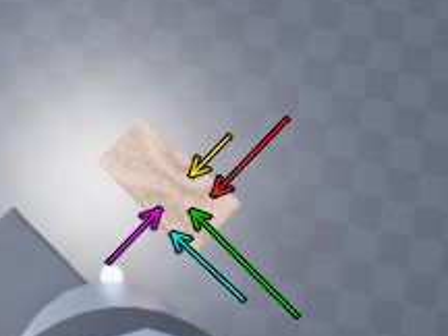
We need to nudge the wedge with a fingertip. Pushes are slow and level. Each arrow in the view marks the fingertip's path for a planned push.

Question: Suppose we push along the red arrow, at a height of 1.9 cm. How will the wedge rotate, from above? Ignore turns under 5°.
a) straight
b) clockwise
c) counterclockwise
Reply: b
